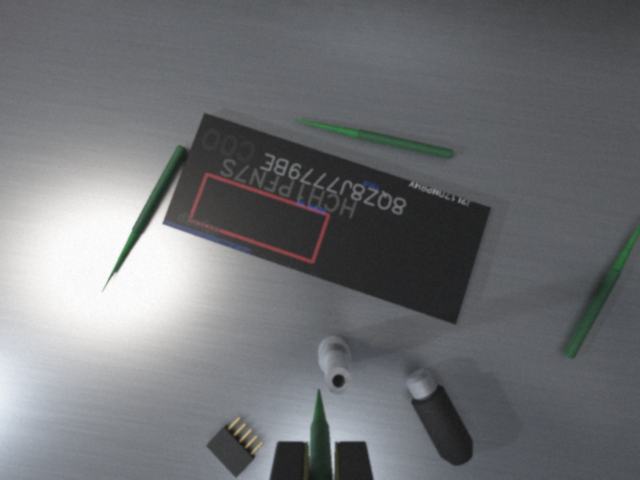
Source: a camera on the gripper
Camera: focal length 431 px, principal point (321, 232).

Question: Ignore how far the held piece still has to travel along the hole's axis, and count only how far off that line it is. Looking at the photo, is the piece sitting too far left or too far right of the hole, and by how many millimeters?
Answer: Too far left, 8.9 mm

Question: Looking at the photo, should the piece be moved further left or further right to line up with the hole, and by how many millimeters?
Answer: Further right, 8.9 mm

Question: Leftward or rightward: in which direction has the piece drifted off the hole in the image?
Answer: Leftward

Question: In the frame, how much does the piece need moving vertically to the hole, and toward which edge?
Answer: 3.4 mm, toward the top edge

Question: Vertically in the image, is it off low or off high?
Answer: Low

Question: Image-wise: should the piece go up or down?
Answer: Up

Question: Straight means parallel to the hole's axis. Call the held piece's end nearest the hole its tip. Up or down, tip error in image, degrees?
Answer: Up 2.2°

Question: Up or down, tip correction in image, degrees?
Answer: Down 2.2°

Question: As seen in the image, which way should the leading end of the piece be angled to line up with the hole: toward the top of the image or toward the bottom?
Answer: bottom
